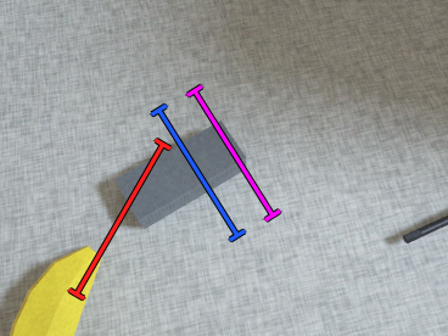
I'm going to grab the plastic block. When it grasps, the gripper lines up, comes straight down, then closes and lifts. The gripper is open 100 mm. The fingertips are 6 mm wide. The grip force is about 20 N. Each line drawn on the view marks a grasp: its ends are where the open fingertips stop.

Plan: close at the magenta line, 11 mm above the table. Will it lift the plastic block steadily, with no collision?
Yes
